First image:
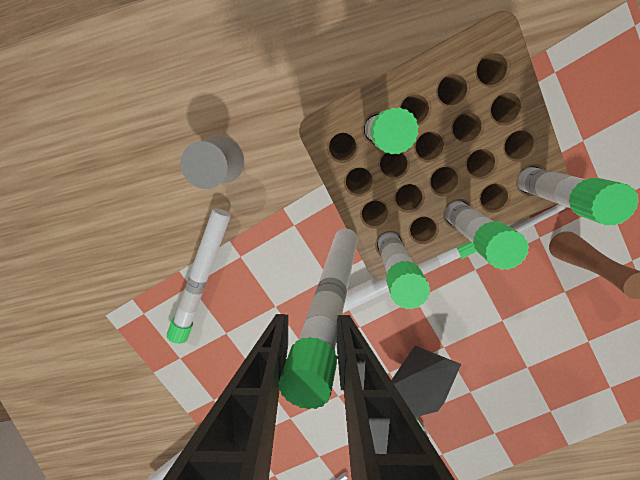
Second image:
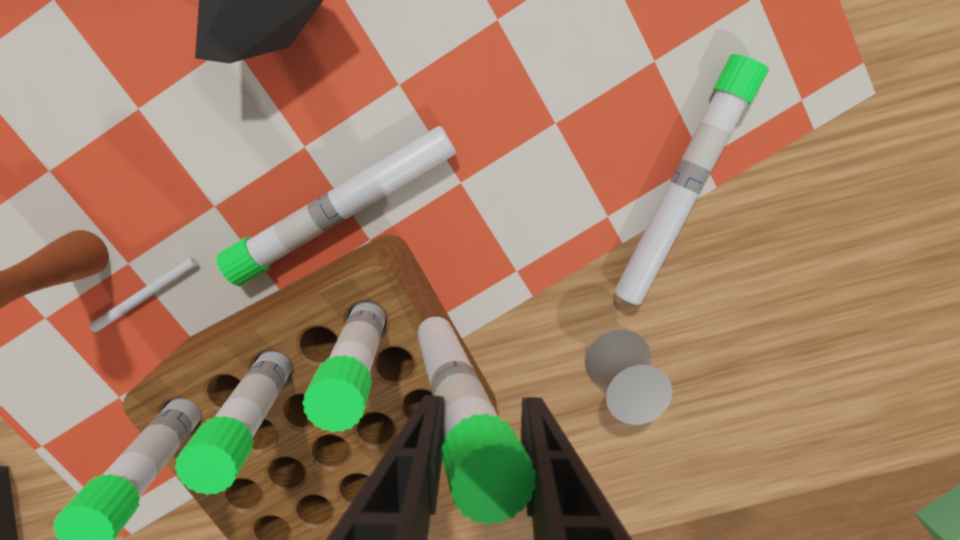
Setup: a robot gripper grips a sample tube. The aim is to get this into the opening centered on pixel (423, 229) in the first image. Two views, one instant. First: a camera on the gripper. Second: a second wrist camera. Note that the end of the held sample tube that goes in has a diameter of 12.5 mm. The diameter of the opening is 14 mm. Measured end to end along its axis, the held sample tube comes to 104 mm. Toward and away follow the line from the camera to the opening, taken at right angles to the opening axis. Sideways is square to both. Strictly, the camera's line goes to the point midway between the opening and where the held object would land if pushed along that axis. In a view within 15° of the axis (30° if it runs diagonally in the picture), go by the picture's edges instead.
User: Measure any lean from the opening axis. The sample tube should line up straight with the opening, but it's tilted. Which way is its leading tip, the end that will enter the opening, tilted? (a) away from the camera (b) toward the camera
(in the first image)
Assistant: b

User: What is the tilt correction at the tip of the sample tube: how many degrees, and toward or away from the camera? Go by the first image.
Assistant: 4° away from the camera

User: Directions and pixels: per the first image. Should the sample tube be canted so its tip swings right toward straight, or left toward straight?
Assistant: Left

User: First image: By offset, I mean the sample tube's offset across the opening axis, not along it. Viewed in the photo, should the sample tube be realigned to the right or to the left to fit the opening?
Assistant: Right

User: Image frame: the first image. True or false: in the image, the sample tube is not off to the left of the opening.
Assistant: False
